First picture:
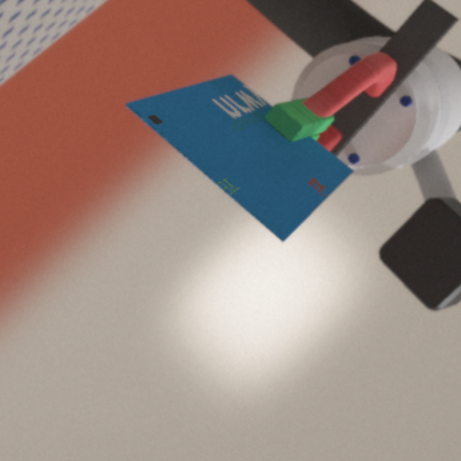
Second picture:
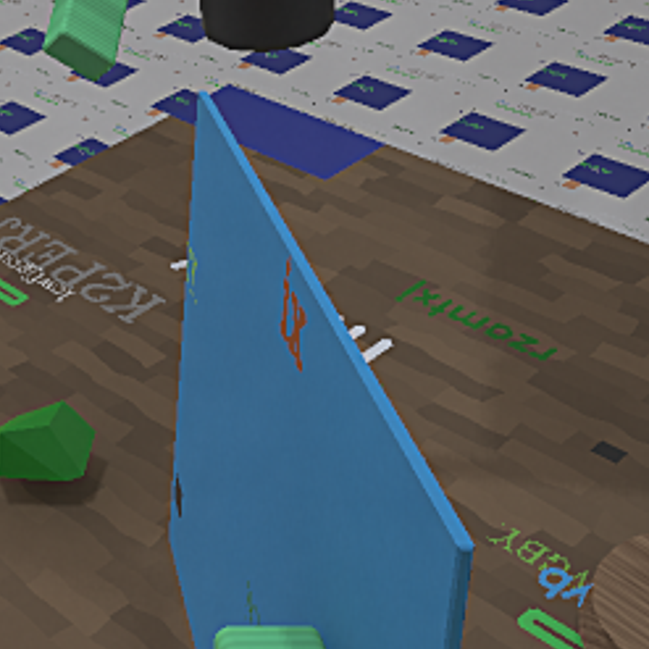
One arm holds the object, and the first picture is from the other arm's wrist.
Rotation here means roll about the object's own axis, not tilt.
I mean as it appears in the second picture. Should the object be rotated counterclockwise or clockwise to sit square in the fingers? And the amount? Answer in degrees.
counterclockwise, 1 degree

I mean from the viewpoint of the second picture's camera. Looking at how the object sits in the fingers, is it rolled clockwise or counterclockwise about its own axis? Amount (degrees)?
clockwise, 1 degree
